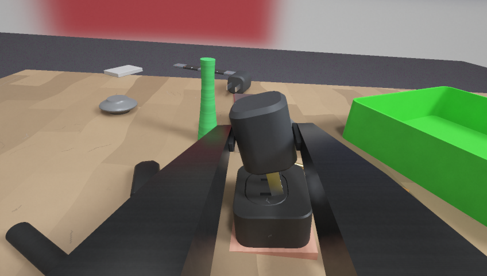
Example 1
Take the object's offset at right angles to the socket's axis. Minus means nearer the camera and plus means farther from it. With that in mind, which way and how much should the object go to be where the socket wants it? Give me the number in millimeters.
+5.3 mm
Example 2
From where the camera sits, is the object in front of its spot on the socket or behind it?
in front
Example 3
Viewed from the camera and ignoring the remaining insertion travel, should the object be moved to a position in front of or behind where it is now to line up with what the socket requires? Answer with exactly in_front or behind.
behind
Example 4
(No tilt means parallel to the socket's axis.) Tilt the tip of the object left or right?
Left
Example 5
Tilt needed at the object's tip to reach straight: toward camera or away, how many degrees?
Away, 1.7°
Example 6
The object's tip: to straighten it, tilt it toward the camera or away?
Away, by 1.7°.
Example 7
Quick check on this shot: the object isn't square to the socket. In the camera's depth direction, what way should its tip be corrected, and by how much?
Away from the camera, 1.7°
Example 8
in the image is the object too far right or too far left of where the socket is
too far right
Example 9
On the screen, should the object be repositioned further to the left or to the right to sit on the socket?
It should be repositioned further to the left.
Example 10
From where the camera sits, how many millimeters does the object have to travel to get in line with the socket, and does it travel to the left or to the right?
6.1 mm, to the left
